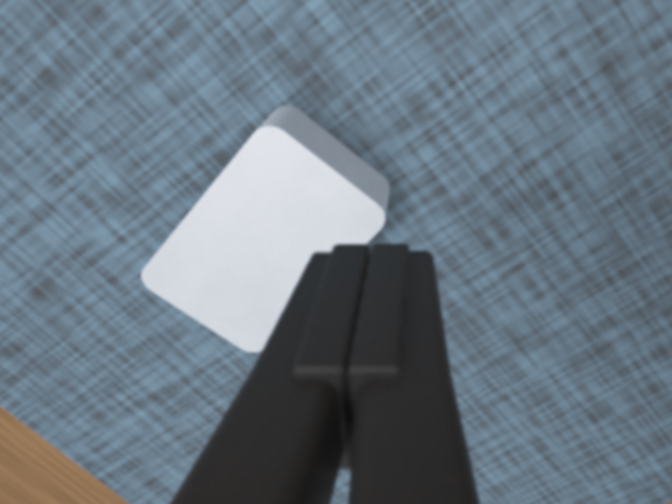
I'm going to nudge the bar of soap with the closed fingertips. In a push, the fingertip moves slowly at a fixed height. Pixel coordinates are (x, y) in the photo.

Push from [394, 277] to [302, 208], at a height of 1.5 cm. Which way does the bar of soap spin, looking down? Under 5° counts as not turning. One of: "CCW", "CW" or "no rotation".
CCW
